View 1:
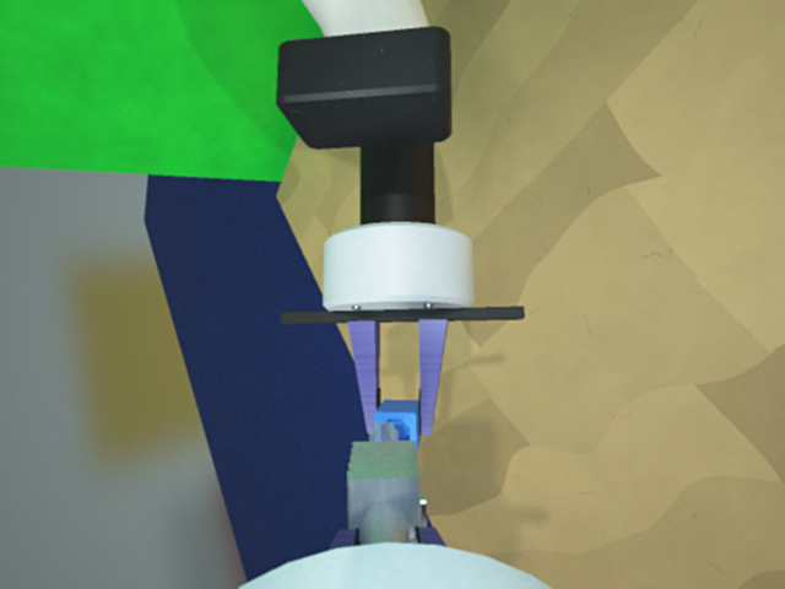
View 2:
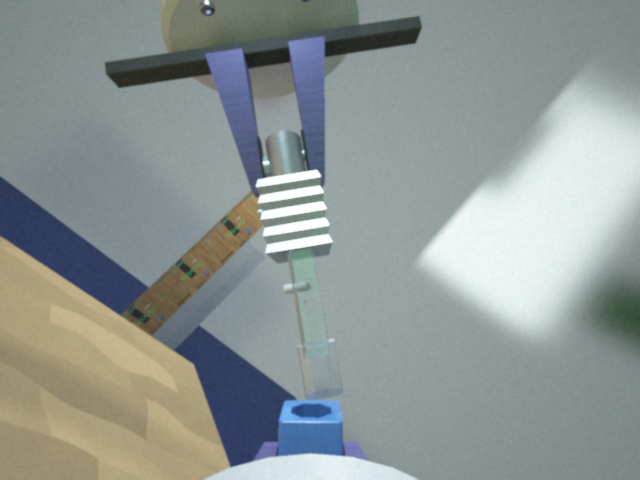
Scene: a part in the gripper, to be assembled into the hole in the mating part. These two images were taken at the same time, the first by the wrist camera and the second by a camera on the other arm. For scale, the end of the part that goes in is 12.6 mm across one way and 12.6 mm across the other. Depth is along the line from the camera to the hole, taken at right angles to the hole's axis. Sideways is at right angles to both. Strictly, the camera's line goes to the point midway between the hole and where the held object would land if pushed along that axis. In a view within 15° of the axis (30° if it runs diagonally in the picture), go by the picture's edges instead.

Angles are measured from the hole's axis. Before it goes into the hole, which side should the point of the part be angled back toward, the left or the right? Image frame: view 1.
It should be angled back toward the right.

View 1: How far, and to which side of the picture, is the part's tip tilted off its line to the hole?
10.2° to the left

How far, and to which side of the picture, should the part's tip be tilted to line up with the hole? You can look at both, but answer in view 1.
10.2° to the right

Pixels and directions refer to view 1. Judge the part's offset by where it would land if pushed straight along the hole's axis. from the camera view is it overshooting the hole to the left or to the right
to the left

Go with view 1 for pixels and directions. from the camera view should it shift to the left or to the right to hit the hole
to the right

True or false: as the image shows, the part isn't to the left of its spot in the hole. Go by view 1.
False
